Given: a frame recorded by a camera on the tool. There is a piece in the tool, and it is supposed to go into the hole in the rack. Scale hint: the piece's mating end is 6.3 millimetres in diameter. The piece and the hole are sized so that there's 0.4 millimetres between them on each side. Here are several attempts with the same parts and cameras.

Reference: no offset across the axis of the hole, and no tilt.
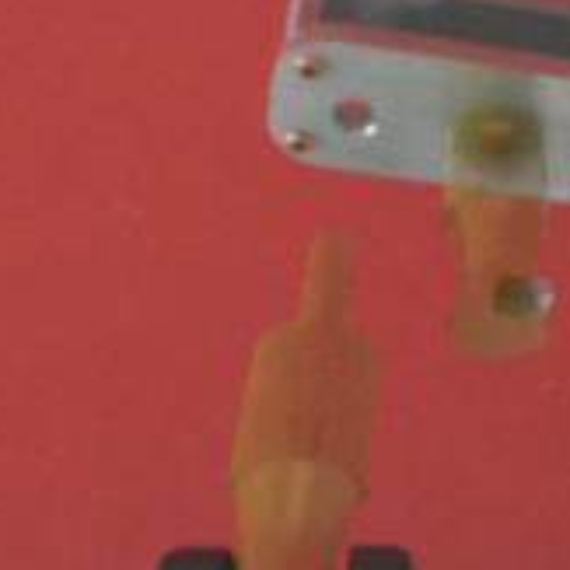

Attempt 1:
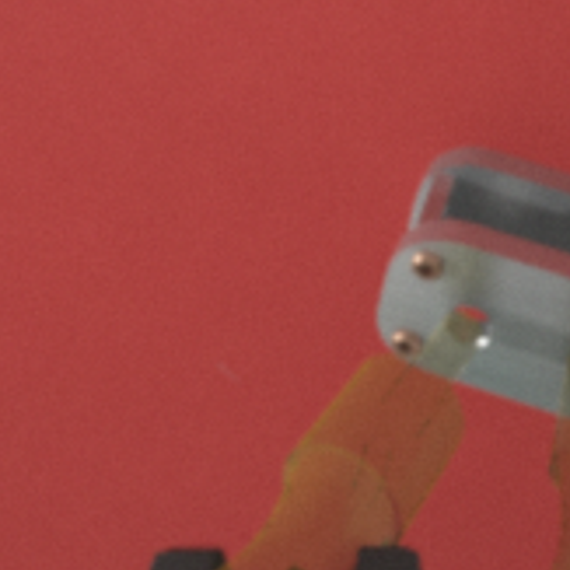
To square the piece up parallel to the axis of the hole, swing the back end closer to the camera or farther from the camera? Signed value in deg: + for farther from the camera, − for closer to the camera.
7.5
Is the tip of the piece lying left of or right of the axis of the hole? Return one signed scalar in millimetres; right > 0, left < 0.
-0.5
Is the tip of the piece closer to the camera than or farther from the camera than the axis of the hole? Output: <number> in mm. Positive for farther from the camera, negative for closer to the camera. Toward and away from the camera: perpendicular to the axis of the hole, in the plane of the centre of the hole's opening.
-2.1
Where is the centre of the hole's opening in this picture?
(468, 326)

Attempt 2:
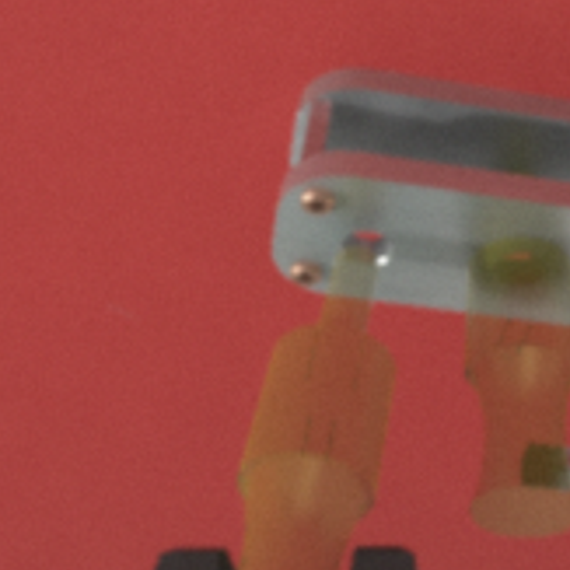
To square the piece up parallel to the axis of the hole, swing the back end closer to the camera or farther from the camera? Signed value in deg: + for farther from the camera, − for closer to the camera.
4.2
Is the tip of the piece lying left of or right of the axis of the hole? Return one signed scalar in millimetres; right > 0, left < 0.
-1.0
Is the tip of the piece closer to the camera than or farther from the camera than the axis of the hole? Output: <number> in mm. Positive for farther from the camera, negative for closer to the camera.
-2.2
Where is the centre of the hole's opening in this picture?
(366, 248)

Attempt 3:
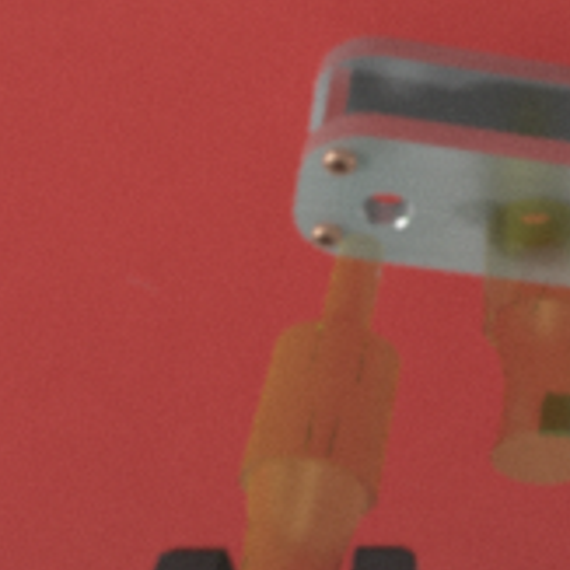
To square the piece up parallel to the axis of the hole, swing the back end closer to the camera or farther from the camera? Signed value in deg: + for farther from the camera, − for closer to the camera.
-0.9
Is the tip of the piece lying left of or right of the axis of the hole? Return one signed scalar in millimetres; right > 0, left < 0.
-2.7
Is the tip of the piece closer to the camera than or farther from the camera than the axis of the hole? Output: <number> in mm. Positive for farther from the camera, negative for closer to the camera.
-3.9
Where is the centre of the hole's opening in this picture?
(386, 210)

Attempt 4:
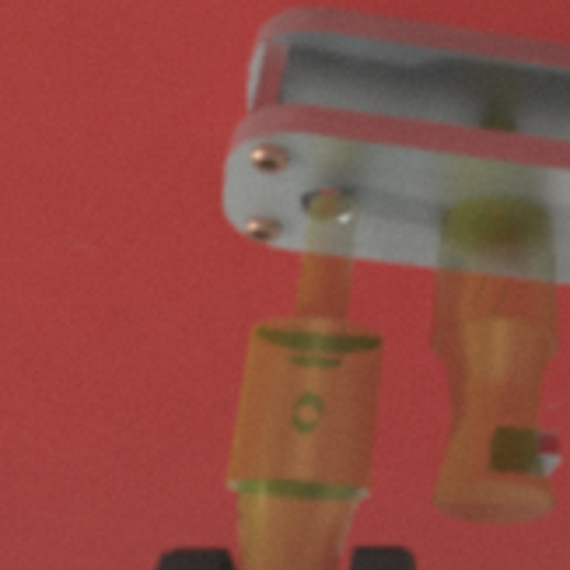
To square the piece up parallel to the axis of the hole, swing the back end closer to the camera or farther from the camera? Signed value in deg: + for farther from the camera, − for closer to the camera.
-11.0
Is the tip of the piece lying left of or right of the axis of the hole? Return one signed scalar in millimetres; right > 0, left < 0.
1.1
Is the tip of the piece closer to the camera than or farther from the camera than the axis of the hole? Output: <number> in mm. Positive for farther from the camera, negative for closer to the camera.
-3.0
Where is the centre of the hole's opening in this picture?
(327, 205)

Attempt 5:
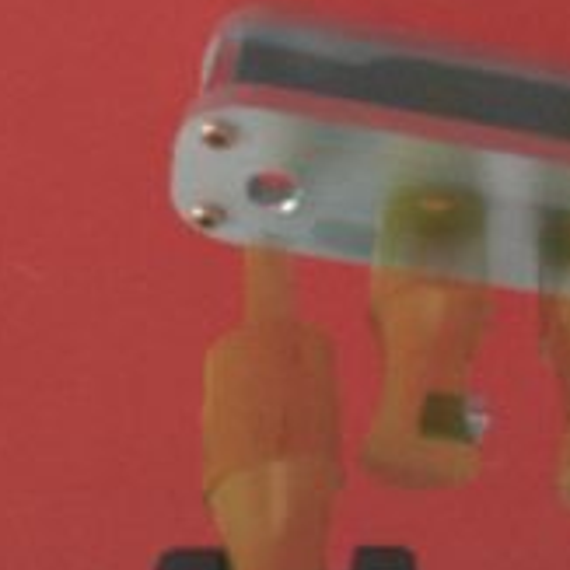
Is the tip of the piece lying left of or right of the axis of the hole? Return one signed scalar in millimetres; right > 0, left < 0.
1.2
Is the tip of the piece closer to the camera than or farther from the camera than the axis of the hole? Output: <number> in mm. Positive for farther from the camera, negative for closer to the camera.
6.3
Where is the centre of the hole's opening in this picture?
(271, 191)
